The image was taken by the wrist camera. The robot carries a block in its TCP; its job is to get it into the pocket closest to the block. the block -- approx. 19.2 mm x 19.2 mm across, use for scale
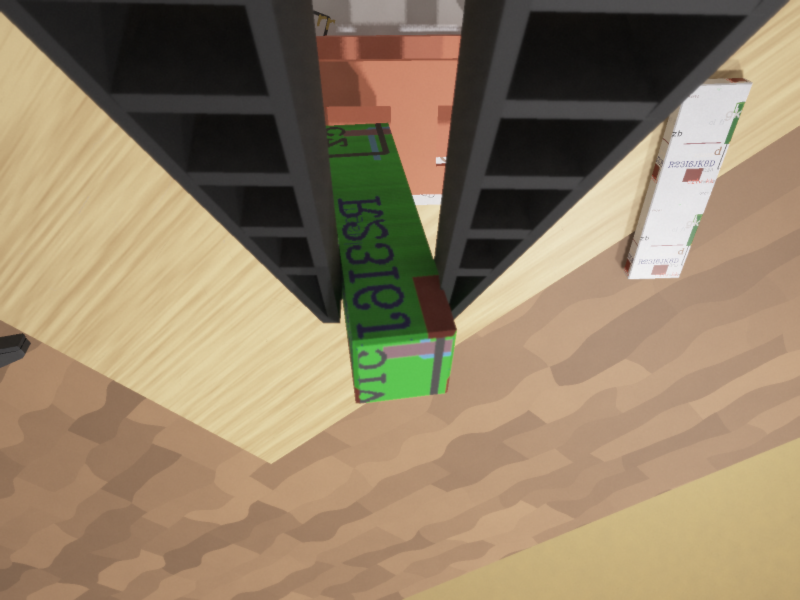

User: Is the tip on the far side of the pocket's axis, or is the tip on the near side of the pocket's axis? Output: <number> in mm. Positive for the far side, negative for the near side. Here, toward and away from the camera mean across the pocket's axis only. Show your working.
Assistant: Tip at (356, 152), pocket at (360, 137)
Gap along the axis ≈ 9.5 mm
Pushed straight in, it lands at (357, 140)
Its miss has a component of 3.2 px to the far side
Scale that way ≈ 3.03 px/mm
Offset = 3.2 / 3.03 = 1.1 mm
Final answer: 1.1

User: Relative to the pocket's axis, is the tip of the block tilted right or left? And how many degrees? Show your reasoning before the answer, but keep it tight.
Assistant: Tip at (356, 152)
50 mm back along its center line: (379, 255)
If it were straight, that would be at (346, 239)
The difference has a component of 34.8 px right
At about 4.26 px/mm, that's 34.8 / 4.26 = 8.2 mm
Its back end leans asin(8.2 / 50) = 9° that way, so its tip points left
Final answer: 9 degrees left

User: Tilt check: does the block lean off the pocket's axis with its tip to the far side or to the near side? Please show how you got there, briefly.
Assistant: Tip at (356, 152)
50 mm back along its center line: (379, 255)
If it were straight, that would be at (346, 239)
The difference has a component of 14.1 px to the far side
At about 3.58 px/mm, that's 14.1 / 3.58 = 3.9 mm
Its back end leans asin(3.9 / 50) = 4° that way, so its tip points to the near side
Final answer: Near side

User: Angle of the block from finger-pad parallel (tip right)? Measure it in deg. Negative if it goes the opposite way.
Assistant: -9

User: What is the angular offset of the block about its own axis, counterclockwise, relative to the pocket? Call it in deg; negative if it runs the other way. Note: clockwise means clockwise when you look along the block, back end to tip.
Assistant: -1
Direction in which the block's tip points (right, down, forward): [-0.17, -0.69, 0.70]
